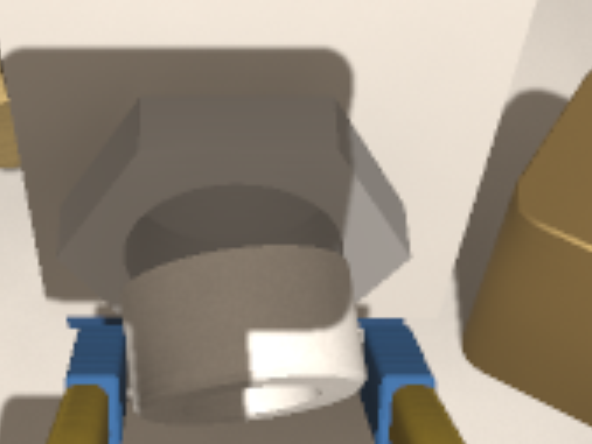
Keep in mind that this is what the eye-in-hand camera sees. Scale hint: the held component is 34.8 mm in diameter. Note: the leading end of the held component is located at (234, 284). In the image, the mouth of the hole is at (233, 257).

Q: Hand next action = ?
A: Tilt the held component's rear end 6 degrees to the left and 20 degrees nearer to the camera, pivoting on its leading end. Shift the held component 7.0 mm further from the camera. Then slide it straight in.
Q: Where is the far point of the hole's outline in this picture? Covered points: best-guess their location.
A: (234, 320)
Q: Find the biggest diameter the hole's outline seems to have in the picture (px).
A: 220
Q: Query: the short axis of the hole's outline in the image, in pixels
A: 135
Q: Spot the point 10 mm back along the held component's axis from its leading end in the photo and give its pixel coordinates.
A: (243, 347)
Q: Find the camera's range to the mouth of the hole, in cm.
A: 18.6 cm
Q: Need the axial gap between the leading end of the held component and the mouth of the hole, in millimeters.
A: 10.5
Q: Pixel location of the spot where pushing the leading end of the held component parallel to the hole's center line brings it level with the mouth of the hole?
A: (233, 230)
